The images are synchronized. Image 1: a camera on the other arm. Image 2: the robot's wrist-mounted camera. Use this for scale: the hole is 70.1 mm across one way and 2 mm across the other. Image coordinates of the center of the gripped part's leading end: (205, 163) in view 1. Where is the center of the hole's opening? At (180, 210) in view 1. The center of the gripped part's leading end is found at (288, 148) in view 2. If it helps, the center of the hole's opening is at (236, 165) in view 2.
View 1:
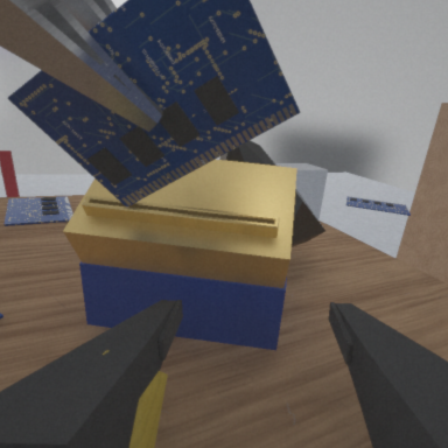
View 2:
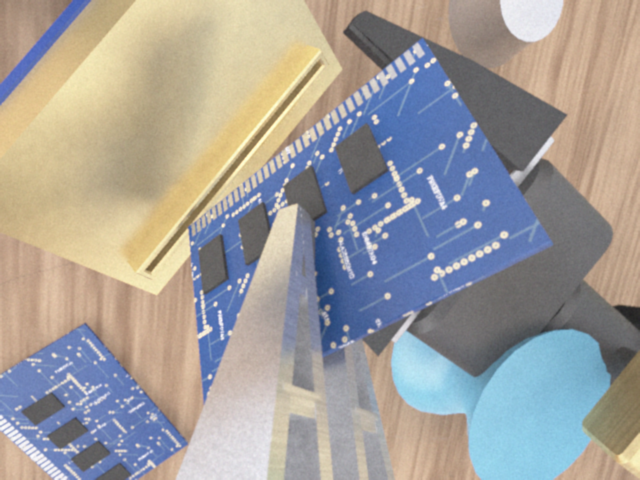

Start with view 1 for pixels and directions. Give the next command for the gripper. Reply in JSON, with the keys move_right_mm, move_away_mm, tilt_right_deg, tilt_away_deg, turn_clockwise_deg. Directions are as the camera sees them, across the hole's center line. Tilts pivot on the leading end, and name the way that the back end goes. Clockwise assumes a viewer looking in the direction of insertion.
{"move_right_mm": -10.8, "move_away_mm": -2.7, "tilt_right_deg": 30, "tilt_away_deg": -9, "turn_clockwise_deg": 12}
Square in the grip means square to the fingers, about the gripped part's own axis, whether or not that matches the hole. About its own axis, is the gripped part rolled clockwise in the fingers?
No
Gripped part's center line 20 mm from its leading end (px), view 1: (166, 113)
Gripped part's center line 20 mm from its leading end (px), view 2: (308, 220)
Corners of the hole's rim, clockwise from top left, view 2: (317, 62), (321, 68), (154, 270), (148, 267)
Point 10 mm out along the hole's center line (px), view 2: (257, 181)
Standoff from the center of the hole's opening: 17.7 mm
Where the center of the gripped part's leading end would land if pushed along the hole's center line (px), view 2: (246, 123)
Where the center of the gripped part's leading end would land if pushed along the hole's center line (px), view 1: (208, 202)
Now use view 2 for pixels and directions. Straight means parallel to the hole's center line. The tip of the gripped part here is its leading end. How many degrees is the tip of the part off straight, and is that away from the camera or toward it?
4°, away from the camera
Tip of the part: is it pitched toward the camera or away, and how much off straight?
Away, 4°
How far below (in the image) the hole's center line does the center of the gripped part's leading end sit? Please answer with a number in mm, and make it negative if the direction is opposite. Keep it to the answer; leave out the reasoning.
-10.3
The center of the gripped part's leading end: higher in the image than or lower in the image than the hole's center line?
Higher
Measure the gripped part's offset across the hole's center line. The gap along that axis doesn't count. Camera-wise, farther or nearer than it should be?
Nearer
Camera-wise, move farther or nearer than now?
Farther
